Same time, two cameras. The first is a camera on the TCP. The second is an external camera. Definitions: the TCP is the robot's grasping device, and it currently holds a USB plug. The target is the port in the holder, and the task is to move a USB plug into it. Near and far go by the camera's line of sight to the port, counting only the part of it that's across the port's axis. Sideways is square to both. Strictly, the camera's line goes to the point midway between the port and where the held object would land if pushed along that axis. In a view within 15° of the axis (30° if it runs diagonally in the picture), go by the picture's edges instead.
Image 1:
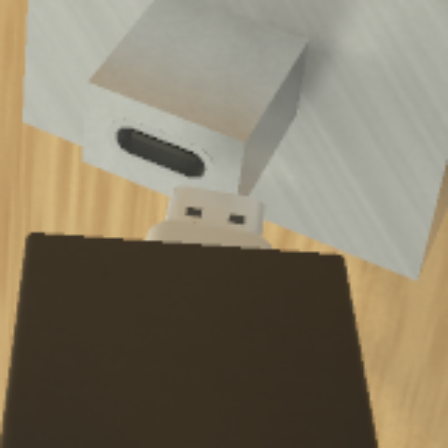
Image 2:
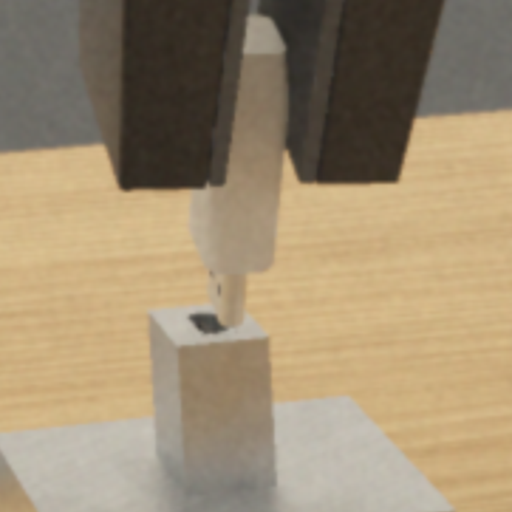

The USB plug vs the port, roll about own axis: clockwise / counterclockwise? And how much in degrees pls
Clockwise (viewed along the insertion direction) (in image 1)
Counterclockwise, 1°
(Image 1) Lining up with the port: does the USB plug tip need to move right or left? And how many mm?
Left, 7 mm
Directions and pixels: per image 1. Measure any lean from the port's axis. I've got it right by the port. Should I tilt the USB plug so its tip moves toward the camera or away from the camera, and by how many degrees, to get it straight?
Tip toward the camera, 9°
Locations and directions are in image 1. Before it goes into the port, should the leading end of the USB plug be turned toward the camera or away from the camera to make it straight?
toward
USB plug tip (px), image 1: [217, 200]
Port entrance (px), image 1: [160, 152]
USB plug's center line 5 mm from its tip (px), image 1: [211, 240]
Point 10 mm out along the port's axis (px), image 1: [109, 225]
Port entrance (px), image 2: [207, 323]
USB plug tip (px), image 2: [225, 308]
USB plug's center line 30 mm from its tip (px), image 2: [248, 49]
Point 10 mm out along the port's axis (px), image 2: [202, 230]
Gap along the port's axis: 3 mm
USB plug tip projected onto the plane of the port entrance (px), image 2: [226, 339]
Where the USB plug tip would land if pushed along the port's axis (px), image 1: [232, 176]
